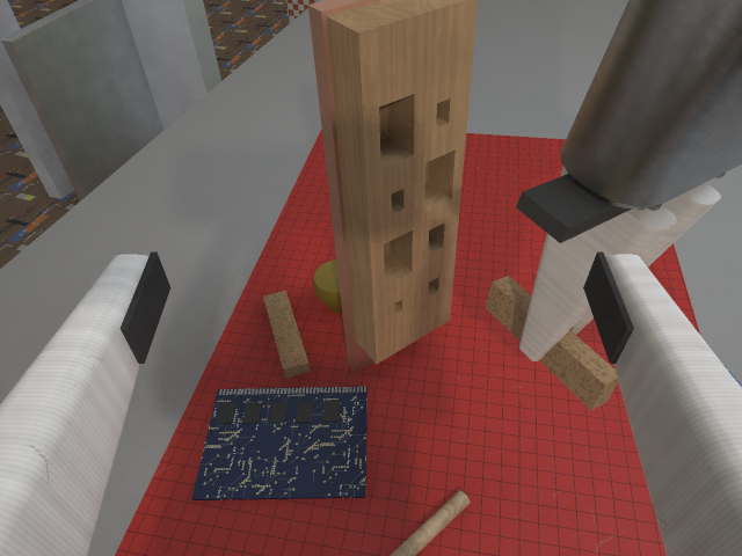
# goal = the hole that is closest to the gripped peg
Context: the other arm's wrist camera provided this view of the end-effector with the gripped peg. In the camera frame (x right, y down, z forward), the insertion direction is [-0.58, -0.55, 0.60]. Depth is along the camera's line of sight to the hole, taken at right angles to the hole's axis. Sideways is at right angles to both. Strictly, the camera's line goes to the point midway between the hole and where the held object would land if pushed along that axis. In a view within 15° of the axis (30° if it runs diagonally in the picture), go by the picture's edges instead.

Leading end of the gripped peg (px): (496, 291)
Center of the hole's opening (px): (436, 238)
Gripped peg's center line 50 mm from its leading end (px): (585, 373)
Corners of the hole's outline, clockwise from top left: (429, 230), (444, 222), (443, 246), (428, 255)
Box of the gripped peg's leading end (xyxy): [485, 275, 508, 307]
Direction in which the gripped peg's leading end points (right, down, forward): [-0.52, -0.58, 0.63]
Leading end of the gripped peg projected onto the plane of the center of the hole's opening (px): (435, 242)

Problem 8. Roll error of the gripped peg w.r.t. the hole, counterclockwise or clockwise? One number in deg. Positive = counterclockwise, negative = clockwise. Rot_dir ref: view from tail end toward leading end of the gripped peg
-8

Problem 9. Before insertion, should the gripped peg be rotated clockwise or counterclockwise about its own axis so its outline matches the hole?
Counterclockwise

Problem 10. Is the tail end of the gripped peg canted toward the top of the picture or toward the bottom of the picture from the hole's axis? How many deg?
Down, 4 degrees

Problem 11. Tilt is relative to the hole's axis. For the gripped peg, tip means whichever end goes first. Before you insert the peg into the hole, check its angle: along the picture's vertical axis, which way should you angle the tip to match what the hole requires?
Down

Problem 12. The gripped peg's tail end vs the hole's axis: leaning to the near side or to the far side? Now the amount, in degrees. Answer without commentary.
Near side, 3 degrees

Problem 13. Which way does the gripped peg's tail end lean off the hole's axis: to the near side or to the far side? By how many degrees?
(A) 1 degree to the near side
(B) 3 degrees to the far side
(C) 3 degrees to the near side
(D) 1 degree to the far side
C

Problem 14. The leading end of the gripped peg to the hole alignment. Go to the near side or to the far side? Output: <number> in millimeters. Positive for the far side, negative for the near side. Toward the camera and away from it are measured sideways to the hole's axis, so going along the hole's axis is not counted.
-1.8

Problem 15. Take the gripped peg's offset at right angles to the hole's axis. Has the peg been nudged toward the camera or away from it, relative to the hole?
Away from it
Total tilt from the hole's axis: 5 degrees
